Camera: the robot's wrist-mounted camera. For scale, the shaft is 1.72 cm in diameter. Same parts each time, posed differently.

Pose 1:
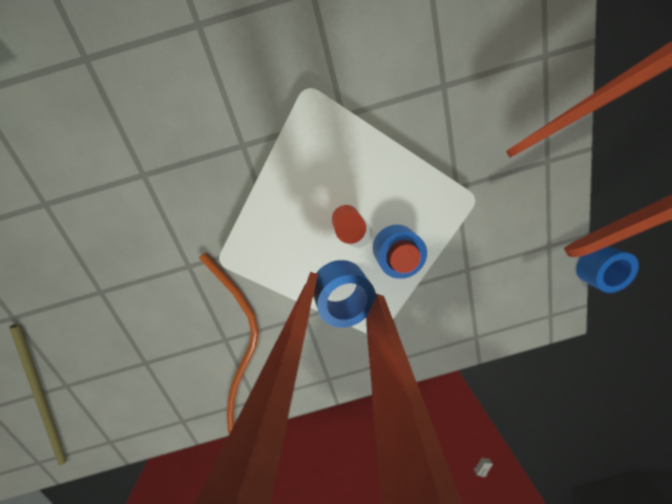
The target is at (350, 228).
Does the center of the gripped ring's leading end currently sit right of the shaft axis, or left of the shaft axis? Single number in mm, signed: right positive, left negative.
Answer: -15.3

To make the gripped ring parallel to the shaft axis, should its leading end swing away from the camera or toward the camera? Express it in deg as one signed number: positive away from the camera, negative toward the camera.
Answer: 5.7

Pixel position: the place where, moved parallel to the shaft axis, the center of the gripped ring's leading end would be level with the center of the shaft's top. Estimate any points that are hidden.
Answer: (336, 274)

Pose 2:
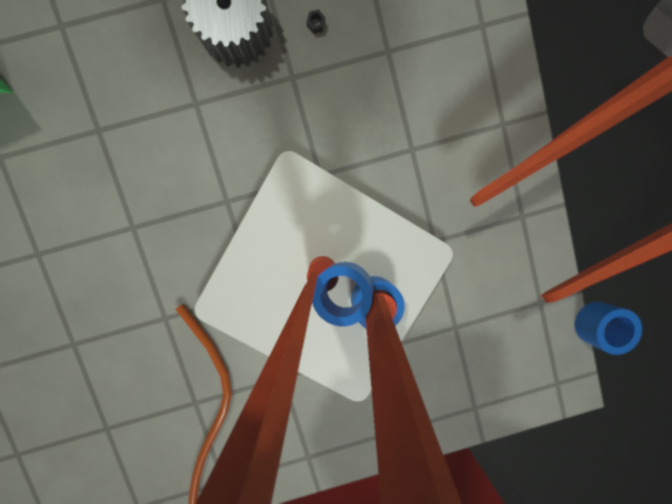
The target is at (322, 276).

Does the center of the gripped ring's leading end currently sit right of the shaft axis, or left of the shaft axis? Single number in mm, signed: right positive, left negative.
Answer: 12.0

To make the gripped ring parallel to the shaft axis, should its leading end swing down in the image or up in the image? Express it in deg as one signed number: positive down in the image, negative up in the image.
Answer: -0.2

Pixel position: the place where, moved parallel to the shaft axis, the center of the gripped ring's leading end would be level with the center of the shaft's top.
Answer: (345, 287)

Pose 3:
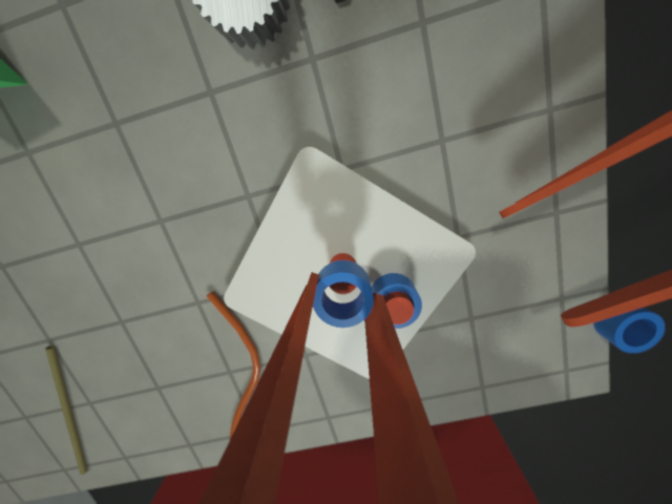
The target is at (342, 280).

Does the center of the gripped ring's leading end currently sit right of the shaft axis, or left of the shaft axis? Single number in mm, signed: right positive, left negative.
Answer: 0.0

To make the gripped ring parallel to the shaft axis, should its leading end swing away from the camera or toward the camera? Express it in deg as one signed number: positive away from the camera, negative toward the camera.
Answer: 0.0

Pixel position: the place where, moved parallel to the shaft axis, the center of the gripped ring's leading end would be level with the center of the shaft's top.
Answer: (342, 280)

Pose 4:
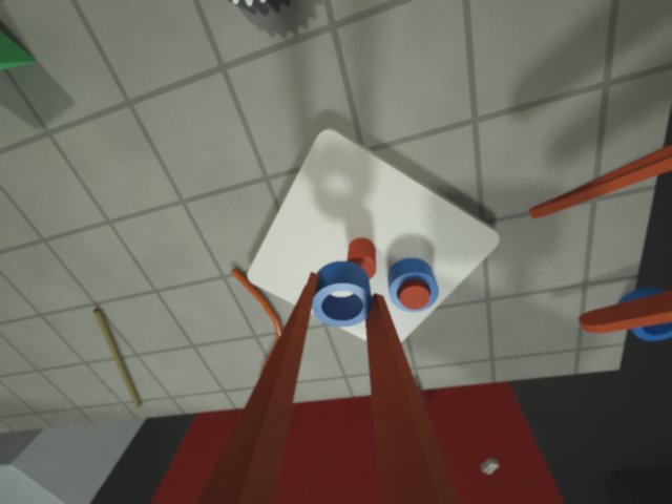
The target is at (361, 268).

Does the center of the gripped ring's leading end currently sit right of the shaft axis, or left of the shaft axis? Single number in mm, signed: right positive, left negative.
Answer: -9.8

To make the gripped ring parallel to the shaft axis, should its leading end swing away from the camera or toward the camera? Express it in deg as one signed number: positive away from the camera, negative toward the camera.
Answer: 5.5

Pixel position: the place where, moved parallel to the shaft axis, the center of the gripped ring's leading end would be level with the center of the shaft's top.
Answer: (343, 268)

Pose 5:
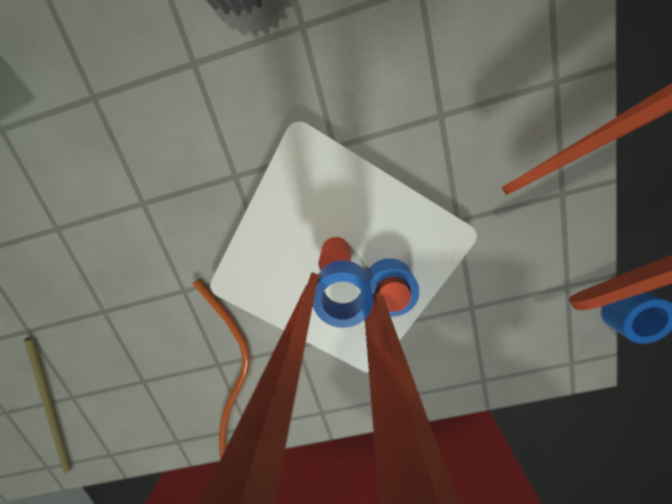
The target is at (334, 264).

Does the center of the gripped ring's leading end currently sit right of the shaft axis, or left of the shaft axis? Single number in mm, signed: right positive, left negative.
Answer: 4.6

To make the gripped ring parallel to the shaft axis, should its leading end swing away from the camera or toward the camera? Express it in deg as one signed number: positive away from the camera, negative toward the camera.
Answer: 0.0

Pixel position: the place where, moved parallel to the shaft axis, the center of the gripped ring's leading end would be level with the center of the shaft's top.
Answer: (342, 285)
